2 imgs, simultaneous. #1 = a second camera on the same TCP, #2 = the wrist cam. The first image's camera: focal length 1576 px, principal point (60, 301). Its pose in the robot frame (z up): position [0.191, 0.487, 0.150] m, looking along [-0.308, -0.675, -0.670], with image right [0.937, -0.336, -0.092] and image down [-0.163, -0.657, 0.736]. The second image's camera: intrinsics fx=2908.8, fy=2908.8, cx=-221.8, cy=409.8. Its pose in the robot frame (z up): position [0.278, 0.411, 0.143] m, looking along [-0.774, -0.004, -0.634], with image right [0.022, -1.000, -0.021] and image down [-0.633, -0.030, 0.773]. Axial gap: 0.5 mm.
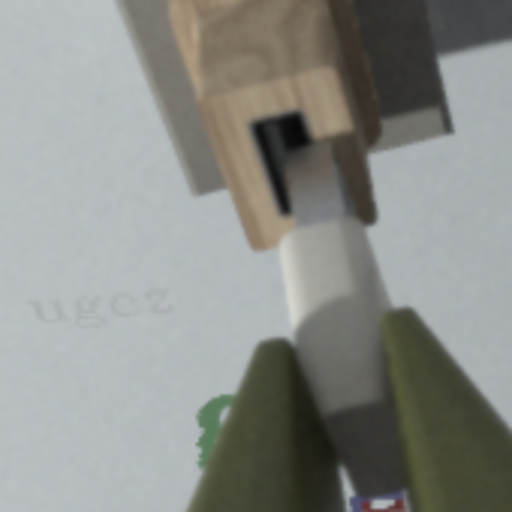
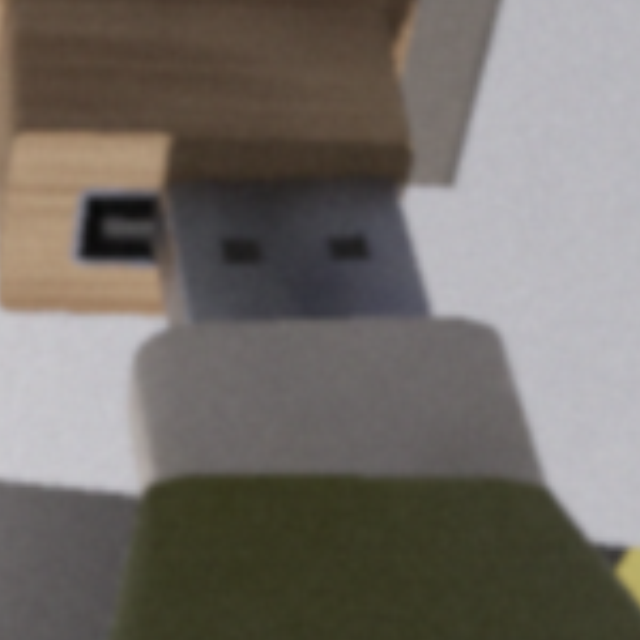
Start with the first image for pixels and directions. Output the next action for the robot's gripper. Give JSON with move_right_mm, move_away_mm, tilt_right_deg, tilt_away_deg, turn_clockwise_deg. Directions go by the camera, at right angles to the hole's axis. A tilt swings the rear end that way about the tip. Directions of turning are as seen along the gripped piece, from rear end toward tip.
{"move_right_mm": -2.5, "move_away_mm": -3.1, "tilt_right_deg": -2, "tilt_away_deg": -3, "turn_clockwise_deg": 2}

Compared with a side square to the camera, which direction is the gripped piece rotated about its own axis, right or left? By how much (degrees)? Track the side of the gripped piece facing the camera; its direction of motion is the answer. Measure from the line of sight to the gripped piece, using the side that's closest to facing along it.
left, 7°
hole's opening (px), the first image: (291, 164)
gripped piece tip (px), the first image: (322, 188)
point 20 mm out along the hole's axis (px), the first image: (310, 322)
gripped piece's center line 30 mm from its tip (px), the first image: (371, 448)
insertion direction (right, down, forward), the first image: [0.02, -0.72, 0.69]
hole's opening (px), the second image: (199, 230)
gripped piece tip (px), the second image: (272, 208)
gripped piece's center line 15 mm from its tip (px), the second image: (321, 416)
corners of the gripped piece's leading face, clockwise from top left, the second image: (158, 178), (395, 171), (383, 238), (150, 245)
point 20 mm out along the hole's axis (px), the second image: (234, 520)
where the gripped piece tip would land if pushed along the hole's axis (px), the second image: (271, 201)
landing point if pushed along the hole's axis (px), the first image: (321, 184)

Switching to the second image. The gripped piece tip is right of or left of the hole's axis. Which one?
right
